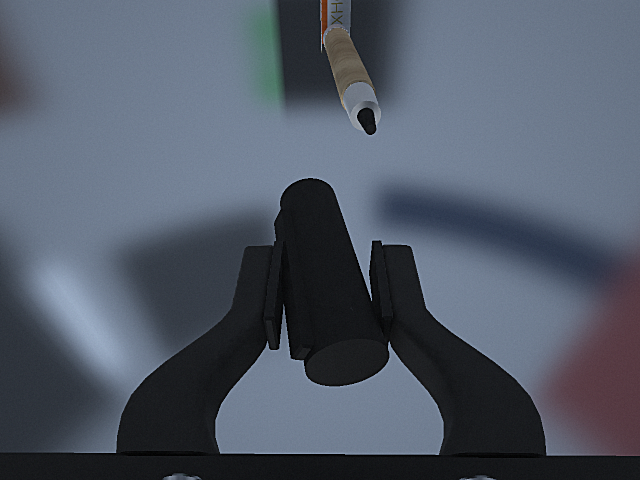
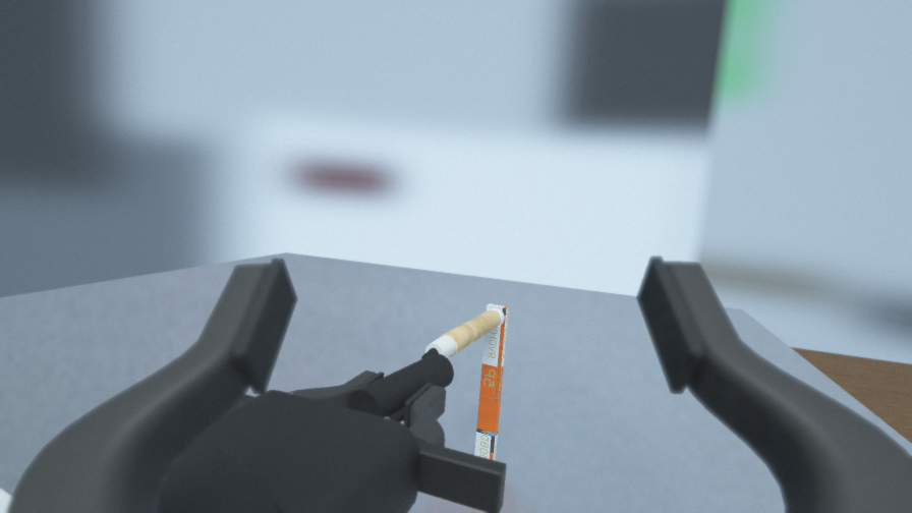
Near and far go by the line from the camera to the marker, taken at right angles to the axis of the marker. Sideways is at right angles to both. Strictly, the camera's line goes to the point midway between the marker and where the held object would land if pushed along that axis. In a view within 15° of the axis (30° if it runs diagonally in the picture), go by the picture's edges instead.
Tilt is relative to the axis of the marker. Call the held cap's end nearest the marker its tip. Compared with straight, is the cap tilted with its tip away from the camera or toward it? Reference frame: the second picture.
It's tilted with its tip toward the camera.
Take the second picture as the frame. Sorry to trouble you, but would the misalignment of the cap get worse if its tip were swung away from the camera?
No
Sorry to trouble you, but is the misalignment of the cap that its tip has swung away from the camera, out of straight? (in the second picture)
No
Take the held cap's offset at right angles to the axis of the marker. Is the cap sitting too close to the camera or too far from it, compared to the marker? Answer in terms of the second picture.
Too close
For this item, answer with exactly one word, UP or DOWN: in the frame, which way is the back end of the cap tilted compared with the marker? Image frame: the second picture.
UP
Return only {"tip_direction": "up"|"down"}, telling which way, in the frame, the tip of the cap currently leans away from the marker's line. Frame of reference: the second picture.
{"tip_direction": "down"}
